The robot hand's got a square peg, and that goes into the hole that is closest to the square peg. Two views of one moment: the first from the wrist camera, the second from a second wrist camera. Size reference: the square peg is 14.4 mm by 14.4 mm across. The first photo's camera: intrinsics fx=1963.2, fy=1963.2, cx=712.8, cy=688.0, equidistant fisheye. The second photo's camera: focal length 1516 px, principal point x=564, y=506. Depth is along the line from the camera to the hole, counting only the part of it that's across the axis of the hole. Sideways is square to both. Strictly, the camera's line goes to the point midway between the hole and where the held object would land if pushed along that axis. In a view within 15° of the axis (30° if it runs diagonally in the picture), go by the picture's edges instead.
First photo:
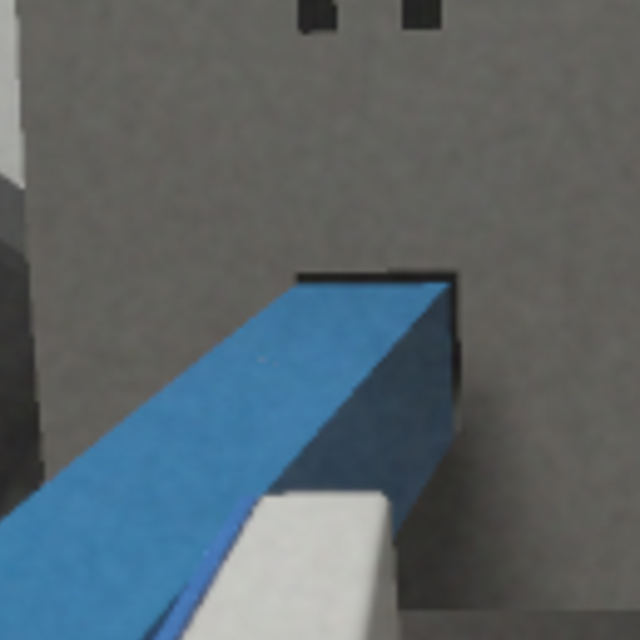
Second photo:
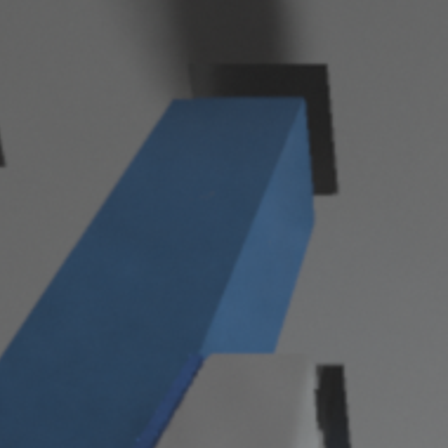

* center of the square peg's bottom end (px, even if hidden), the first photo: x=374, y=361
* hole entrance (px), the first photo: x=378, y=354
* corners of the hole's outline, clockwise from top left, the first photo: x=294, y=273, x=458, y=270, x=462, y=434, x=301, y=436
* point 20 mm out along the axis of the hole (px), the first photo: x=334, y=394
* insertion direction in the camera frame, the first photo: [0.03, -0.33, 0.94]
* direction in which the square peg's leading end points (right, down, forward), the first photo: [0.03, -0.37, 0.93]
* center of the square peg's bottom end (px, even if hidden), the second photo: x=246, y=160
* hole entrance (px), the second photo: x=265, y=131
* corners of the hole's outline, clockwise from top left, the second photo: x=187, y=64, x=327, y=63, x=338, y=195, x=205, y=196
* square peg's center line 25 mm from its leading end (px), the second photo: x=208, y=241
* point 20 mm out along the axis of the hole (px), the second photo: x=239, y=196
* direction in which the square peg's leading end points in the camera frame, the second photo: [-0.03, -0.52, 0.86]
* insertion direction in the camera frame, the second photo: [-0.03, -0.55, 0.83]
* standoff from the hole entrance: 7.7 mm
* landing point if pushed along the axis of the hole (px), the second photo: x=256, y=136
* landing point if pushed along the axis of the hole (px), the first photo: x=389, y=347
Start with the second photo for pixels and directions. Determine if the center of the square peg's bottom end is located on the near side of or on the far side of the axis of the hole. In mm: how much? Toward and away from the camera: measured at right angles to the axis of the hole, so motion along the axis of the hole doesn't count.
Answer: 1.1 mm to the far side
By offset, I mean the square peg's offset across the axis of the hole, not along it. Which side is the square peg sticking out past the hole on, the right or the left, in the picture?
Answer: left
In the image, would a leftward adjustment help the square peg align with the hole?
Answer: No
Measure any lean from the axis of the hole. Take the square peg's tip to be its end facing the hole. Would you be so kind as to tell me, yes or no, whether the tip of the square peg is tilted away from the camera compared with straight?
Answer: Yes
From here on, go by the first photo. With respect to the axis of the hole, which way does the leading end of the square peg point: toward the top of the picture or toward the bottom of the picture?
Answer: up
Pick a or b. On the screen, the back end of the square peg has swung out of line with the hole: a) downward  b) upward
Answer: a
